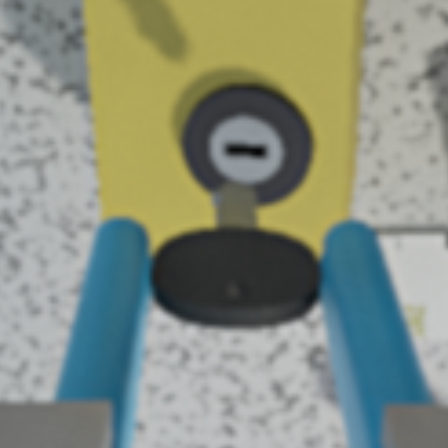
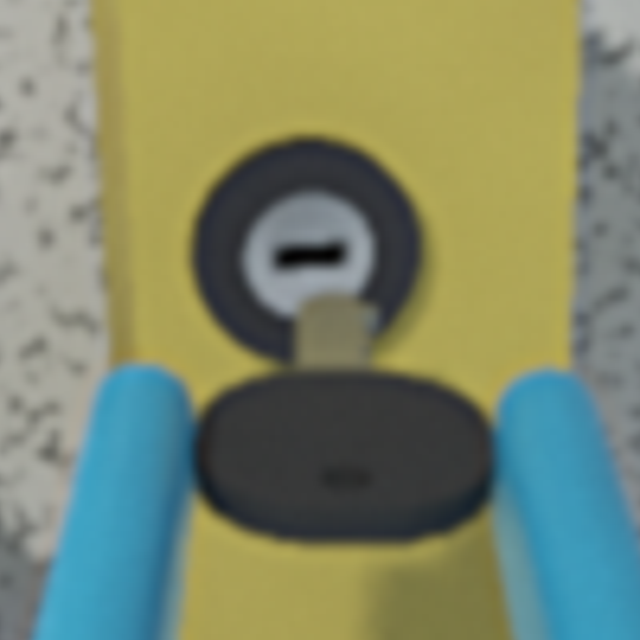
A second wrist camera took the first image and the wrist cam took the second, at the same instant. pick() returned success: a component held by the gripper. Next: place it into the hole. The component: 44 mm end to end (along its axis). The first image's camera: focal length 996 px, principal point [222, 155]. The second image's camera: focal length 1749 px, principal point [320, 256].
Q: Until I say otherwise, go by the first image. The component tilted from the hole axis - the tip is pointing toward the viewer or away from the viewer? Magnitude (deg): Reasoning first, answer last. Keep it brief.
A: Tip at [232, 188]
30 mm back along its center line: [235, 269]
If it were straight, that would be at [197, 281]
The difference has a component of 22.2 px toward the viewer
At about 5.32 px/mm, that's 22.2 / 5.32 = 4.2 mm
Its rear end leans asin(4.2 / 30) = 8° that way, so its tip points away from the viewer
Answer: 8° away

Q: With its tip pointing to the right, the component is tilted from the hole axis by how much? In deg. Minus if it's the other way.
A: -9
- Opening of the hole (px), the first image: [245, 150]
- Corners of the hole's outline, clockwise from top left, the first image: [224, 141], [268, 144], [267, 159], [224, 155]
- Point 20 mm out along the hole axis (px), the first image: [226, 200]
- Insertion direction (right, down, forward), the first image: [0.19, -0.45, 0.87]
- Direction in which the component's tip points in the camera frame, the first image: [-0.01, -0.38, 0.92]
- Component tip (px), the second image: [338, 300]
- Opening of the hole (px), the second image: [309, 256]
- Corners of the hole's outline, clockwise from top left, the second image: [270, 245], [347, 239], [347, 266], [271, 272]
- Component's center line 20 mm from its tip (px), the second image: [341, 389]
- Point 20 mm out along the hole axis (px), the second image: [349, 315]
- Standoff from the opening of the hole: 15.5 mm
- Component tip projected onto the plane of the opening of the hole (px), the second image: [308, 255]
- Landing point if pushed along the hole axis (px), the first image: [246, 150]
